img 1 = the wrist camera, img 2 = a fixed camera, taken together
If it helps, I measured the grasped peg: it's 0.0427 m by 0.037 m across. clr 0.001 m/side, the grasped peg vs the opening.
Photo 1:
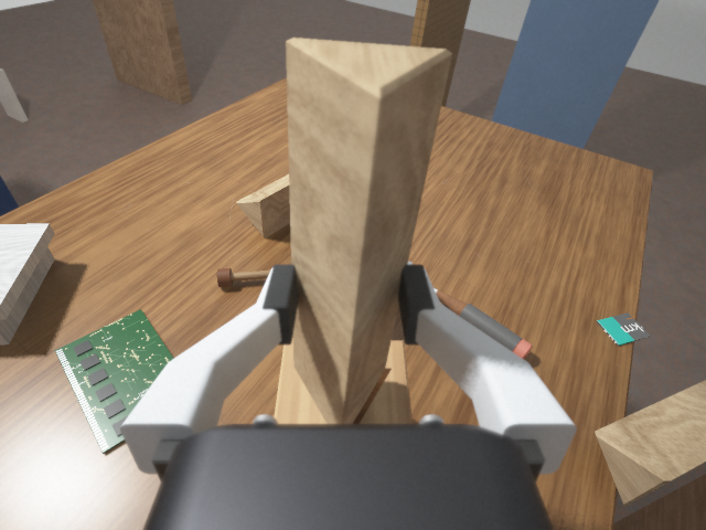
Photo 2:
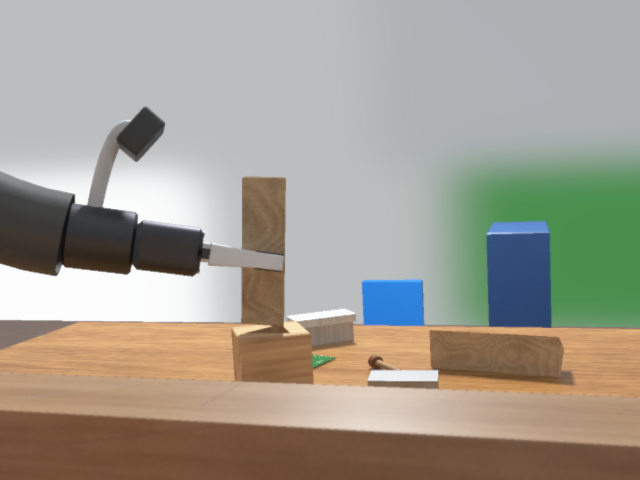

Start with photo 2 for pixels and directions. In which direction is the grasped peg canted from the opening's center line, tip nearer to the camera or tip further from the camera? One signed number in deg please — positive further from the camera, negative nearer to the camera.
-1

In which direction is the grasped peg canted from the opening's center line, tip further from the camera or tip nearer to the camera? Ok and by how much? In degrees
1° nearer

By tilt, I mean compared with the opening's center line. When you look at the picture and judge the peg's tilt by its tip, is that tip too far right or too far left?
The tip is too far left.

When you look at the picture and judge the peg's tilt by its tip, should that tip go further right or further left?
The tip should go further right.

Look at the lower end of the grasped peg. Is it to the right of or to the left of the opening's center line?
Left

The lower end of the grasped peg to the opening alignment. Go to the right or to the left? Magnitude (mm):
5 mm right

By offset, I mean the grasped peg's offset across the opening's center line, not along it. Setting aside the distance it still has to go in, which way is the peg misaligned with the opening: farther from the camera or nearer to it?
Farther

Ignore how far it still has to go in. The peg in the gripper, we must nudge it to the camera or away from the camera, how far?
To the camera, 2 mm.
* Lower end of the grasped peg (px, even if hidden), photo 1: x=339, y=392
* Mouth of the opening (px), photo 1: x=344, y=391
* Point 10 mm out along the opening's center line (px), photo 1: x=346, y=380
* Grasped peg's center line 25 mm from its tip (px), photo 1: x=342, y=358
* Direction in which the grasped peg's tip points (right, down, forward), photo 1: [-0.07, 0.75, 0.65]
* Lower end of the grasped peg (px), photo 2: x=266, y=323
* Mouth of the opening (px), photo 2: x=272, y=330
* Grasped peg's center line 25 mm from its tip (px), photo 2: x=267, y=297
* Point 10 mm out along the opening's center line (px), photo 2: x=271, y=319
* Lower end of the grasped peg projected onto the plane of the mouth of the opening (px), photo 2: x=267, y=329
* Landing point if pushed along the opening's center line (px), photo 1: x=338, y=399
